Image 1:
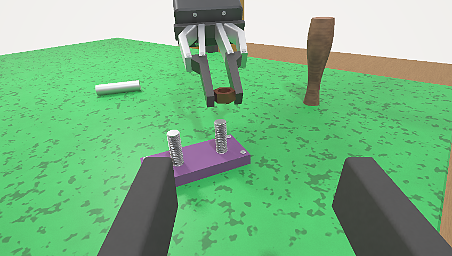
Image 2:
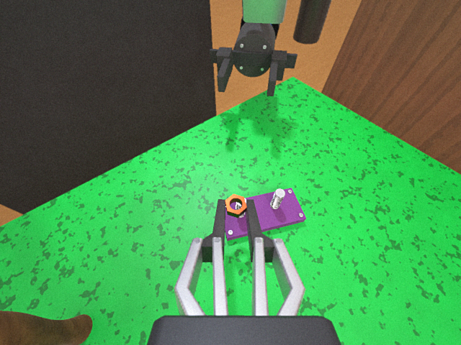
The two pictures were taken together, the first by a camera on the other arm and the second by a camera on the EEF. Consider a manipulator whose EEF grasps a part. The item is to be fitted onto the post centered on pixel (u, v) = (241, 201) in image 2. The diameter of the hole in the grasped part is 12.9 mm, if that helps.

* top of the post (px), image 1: (220, 121)
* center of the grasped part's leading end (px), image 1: (224, 100)
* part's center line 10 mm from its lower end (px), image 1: (224, 90)
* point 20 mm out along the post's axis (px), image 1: (219, 102)
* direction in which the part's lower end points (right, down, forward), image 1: [0.04, 0.88, 0.48]
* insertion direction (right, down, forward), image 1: [0.04, 0.88, 0.48]
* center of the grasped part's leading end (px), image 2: (235, 208)
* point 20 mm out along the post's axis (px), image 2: (242, 193)
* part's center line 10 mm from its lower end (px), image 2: (235, 203)
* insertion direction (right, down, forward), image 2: [-0.01, 0.56, 0.83]
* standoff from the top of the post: 15.5 mm
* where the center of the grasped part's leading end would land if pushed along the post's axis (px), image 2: (235, 213)
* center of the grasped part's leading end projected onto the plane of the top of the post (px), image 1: (225, 114)
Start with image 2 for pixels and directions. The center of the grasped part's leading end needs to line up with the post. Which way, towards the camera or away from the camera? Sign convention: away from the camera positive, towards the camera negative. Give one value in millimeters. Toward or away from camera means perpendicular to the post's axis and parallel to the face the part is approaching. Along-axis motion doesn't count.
+15.7
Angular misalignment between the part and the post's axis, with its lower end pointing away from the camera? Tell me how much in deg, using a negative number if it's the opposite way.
0
